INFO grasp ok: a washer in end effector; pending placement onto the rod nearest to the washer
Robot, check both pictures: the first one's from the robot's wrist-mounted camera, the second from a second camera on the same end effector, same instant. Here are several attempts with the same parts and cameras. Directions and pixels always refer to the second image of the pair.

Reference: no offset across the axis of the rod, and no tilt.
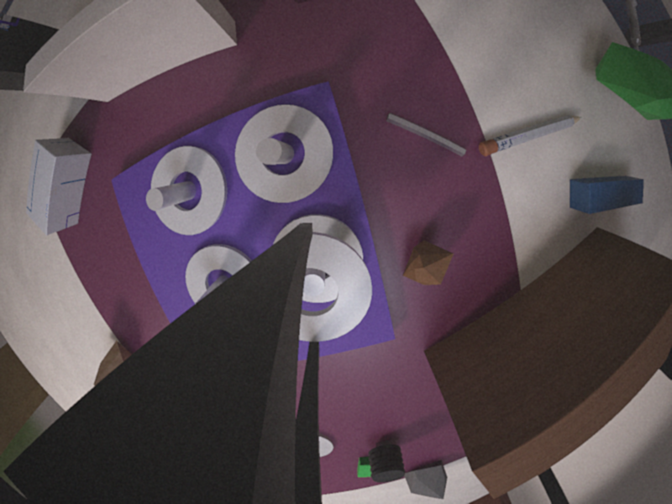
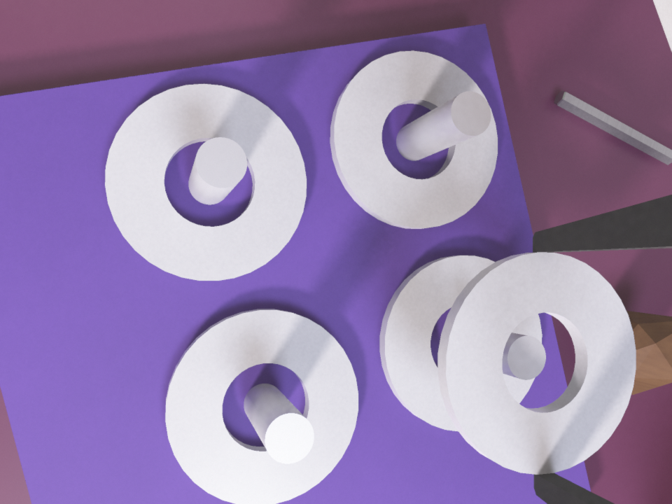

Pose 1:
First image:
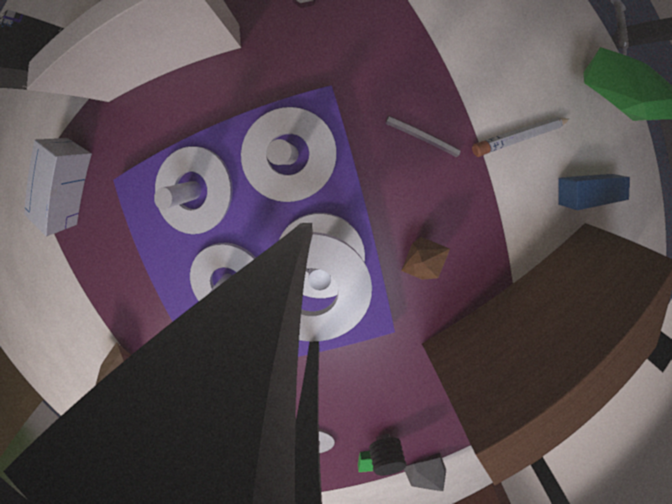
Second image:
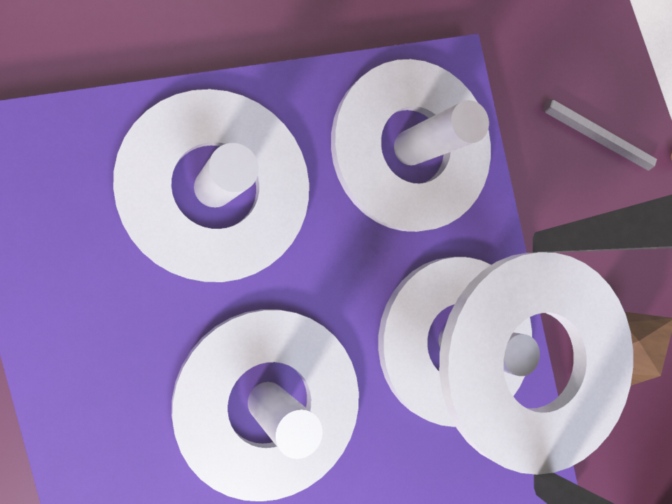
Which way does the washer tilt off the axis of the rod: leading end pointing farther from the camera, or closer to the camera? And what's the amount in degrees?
0°

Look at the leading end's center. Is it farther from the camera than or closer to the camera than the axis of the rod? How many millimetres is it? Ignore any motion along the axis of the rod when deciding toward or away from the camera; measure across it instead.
3 mm closer
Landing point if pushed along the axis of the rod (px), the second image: [510, 354]
